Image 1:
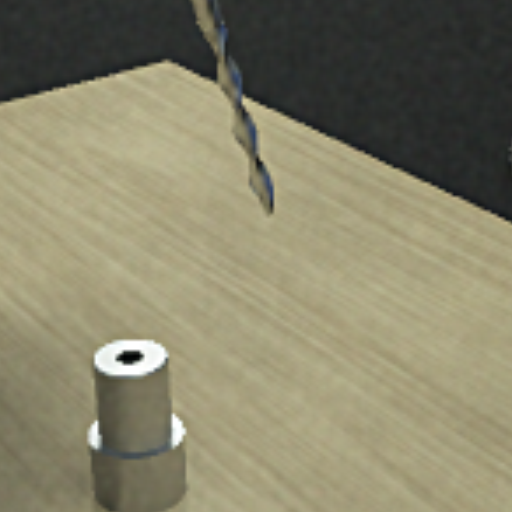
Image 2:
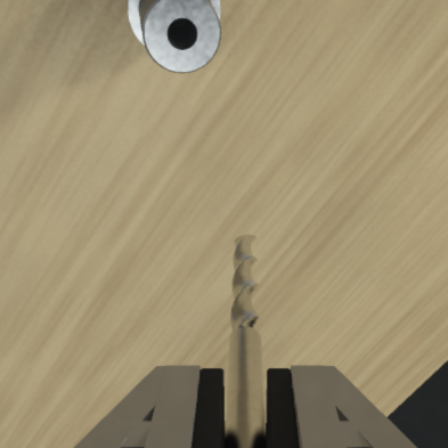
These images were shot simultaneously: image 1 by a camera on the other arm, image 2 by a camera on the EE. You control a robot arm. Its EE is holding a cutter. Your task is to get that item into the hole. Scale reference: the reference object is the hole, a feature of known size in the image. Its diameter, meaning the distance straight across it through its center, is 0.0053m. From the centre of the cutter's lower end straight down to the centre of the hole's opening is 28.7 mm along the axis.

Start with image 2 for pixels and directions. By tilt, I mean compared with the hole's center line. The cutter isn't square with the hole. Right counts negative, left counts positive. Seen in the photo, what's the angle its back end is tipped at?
6°
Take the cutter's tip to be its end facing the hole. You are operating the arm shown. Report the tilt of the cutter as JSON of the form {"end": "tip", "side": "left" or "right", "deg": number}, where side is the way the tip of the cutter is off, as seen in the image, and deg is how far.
{"end": "tip", "side": "right", "deg": 6}
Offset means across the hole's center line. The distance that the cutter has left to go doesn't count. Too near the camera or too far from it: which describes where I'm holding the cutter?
Too far from it.
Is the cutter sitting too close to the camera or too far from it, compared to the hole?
Too far
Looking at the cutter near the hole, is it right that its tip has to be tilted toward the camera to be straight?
Yes
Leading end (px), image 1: (269, 211)
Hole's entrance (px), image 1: (130, 357)
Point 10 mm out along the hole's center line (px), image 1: (126, 307)
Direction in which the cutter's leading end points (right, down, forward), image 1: [0.31, 0.76, 0.57]
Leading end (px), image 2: (245, 239)
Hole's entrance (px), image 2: (182, 34)
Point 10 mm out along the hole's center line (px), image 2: (188, 51)
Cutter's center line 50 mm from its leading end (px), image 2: (245, 424)
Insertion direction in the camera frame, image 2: [-0.17, -0.60, 0.79]
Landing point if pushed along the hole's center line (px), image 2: (221, 163)
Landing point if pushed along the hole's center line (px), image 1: (272, 360)
